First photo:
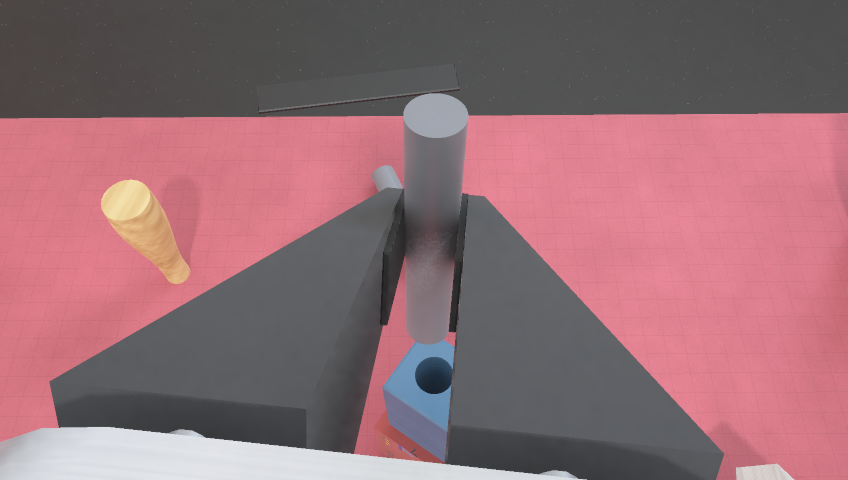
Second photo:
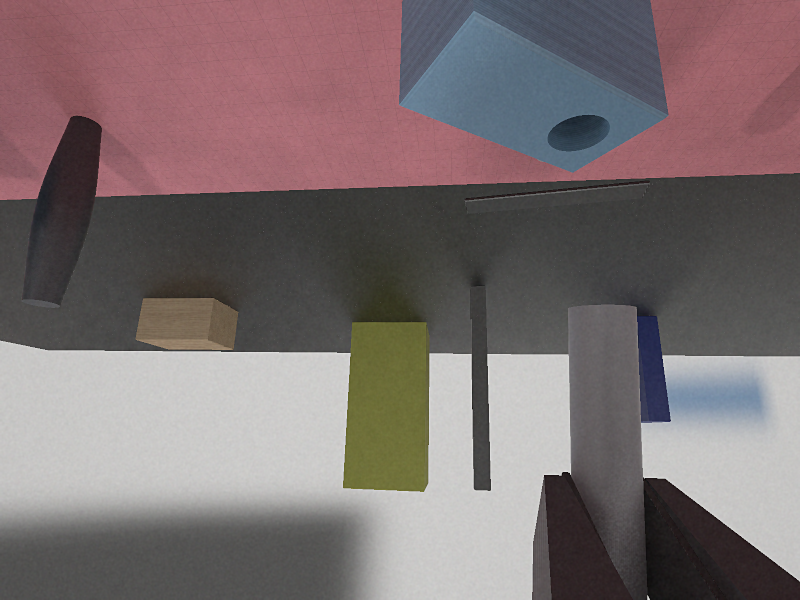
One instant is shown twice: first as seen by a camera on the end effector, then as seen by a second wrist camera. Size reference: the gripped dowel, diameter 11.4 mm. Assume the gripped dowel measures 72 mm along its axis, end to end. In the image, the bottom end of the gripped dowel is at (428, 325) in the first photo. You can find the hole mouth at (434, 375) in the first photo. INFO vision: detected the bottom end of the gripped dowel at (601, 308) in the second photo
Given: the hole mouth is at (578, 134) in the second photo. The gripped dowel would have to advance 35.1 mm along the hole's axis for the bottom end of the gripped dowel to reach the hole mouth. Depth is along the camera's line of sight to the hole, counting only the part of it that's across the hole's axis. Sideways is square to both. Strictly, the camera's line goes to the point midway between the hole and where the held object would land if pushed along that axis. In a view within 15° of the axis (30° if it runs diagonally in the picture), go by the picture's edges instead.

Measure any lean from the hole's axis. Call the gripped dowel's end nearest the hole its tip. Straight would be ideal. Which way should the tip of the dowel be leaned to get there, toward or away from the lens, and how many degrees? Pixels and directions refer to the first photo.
Away from the lens, 9°
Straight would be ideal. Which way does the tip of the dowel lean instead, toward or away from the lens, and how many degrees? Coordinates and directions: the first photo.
Toward the lens, 9°
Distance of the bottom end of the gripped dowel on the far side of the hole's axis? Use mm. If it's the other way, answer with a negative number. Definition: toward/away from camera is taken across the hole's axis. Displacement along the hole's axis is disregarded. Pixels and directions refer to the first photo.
+2
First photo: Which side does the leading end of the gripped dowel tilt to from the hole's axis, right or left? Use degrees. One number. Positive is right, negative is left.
-1
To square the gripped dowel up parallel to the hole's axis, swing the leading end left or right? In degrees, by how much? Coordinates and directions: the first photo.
right, 1 deg
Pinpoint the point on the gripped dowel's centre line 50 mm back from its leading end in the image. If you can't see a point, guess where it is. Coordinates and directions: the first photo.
(432, 197)
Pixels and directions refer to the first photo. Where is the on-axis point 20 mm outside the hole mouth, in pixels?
(434, 352)
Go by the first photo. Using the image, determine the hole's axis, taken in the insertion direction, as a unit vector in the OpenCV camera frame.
[0.00, 0.48, 0.88]
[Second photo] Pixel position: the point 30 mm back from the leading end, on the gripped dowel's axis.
(606, 481)
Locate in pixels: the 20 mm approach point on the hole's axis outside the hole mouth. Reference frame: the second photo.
(586, 226)
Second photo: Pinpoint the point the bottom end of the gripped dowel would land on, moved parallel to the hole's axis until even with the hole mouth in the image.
(584, 140)
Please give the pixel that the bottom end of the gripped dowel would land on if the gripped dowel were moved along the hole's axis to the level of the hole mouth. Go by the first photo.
(427, 368)
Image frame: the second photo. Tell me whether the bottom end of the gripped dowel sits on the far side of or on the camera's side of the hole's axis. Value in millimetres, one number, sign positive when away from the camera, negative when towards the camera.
+3
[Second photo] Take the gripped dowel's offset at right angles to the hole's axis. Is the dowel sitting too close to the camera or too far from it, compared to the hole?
Too far
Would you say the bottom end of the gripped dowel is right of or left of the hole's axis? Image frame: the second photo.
right
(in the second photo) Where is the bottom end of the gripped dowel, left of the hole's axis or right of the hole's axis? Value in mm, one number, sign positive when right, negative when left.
+1
